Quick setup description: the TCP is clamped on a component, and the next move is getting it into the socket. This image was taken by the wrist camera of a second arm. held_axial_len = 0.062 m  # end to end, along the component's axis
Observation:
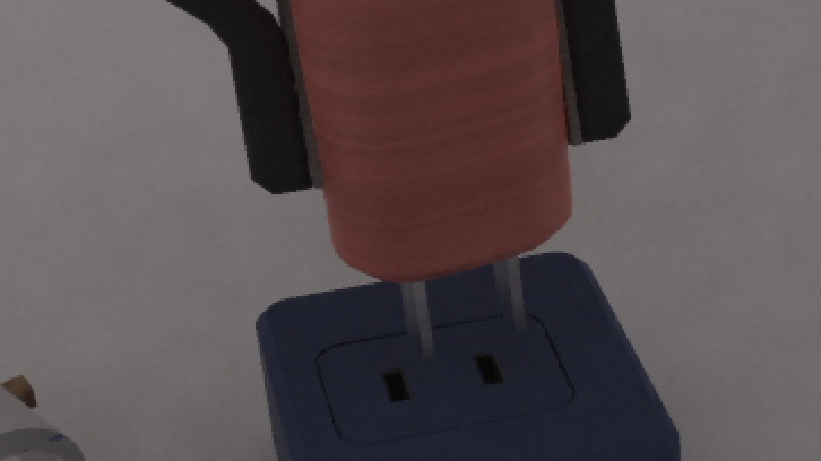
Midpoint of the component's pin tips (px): (467, 335)
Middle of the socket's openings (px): (443, 376)
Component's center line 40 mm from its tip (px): (431, 59)
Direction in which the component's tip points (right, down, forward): [0.09, 0.80, 0.59]
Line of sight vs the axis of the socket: 57°
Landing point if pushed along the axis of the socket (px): (472, 383)
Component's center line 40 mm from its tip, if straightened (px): (442, 55)
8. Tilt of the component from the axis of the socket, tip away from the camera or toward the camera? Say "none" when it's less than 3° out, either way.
none
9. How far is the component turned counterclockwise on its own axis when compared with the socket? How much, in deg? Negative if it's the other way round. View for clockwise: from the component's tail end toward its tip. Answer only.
8
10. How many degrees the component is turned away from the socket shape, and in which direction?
8° counterclockwise
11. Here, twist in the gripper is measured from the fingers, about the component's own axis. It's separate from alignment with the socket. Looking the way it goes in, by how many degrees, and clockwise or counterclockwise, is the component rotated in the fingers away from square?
It's rotated 8° counterclockwise away from square.
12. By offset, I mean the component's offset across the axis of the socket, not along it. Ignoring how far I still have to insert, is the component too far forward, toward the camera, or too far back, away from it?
It's too far forward.
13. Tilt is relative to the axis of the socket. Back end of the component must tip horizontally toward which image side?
Right
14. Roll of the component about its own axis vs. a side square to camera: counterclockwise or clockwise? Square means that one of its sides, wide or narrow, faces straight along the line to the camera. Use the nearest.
Counterclockwise
